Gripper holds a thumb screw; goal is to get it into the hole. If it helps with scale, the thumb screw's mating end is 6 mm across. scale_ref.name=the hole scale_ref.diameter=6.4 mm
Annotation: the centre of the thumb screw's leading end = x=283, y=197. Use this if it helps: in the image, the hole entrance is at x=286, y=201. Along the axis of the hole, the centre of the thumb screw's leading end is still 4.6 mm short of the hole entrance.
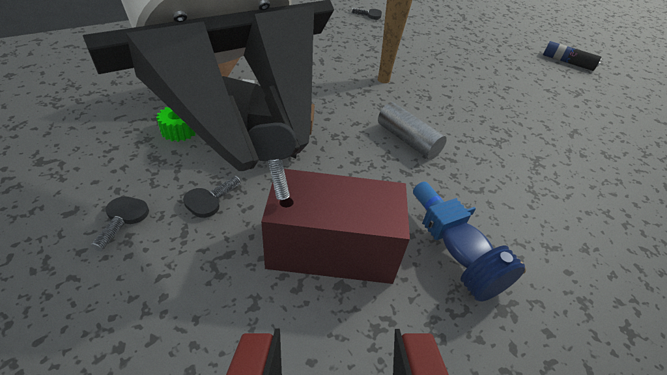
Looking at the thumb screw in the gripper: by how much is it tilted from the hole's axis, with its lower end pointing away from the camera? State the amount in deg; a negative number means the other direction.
-22
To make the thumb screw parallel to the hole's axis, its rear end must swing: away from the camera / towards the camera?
Towards
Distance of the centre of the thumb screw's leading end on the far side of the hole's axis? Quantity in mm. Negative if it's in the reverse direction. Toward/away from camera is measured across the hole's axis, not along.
-1.4
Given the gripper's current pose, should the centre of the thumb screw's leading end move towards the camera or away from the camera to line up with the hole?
Away
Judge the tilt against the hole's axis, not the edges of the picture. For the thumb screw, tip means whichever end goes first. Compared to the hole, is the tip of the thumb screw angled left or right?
Right.
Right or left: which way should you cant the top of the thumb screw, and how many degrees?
Right, 11 degrees
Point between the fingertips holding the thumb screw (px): x=274, y=158
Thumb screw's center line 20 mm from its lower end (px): x=273, y=154
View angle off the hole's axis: 43°
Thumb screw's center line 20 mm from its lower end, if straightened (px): x=282, y=163
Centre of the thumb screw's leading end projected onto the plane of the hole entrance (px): x=283, y=204
